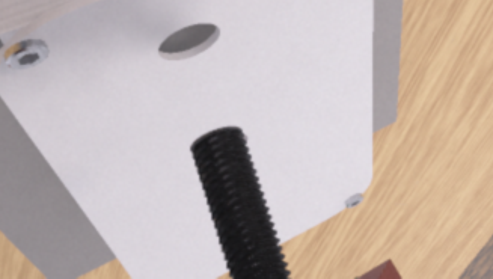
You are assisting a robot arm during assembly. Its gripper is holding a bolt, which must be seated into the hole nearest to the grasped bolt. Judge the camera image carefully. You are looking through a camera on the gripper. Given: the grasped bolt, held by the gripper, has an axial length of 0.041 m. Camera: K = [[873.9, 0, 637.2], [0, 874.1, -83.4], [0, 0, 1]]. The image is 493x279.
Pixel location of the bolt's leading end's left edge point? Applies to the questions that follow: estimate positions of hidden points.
(190, 148)
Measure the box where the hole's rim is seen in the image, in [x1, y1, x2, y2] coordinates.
[158, 23, 220, 60]
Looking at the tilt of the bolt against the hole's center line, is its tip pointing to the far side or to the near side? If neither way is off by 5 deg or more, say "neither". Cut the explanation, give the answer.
neither
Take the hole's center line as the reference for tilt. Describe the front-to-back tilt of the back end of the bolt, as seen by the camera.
Leaning away from the camera
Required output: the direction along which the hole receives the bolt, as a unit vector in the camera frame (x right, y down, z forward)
[-0.56, -0.72, 0.40]
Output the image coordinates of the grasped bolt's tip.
(216, 138)
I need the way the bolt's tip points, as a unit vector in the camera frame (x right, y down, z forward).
[-0.48, -0.78, 0.40]
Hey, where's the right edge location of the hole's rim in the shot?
(219, 29)
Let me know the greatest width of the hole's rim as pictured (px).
66
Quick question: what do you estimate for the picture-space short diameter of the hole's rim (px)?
30
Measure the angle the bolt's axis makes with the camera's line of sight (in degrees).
67.4
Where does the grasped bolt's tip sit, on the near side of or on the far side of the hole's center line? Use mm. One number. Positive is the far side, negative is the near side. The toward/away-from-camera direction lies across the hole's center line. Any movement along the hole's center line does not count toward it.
+2
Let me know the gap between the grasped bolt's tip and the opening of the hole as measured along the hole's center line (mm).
17
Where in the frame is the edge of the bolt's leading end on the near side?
(212, 129)
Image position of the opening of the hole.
(189, 41)
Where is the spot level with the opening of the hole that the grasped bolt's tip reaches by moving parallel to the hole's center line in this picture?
(178, 53)
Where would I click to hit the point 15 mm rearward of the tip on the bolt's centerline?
(244, 226)
